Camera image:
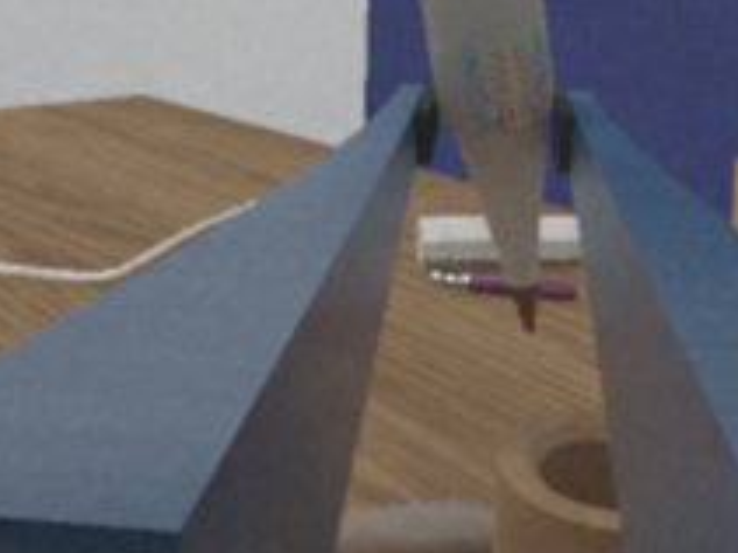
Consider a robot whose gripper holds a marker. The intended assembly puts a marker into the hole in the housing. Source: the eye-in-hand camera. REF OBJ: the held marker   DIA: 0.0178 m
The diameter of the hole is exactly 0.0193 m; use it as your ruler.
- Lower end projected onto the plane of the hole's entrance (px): (528, 365)
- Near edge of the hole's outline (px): (611, 502)
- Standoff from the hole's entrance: 6.0 mm
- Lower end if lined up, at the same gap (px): (611, 420)
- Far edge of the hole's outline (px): (607, 428)
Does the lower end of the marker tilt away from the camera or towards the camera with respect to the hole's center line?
Away
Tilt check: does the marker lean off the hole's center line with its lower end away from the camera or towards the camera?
Away
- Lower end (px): (529, 330)
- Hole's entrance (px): (609, 463)
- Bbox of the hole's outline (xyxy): [538, 428, 682, 503]
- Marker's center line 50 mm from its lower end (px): (489, 55)
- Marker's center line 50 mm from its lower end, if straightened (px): (540, 32)
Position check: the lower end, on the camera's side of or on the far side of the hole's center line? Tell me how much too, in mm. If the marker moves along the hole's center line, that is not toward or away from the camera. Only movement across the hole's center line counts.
Far side, 28.5 mm
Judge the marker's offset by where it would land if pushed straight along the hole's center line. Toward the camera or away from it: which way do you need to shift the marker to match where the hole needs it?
Toward
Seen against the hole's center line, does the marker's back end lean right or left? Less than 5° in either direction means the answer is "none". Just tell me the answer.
Left
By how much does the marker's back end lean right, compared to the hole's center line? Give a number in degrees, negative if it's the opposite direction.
-8
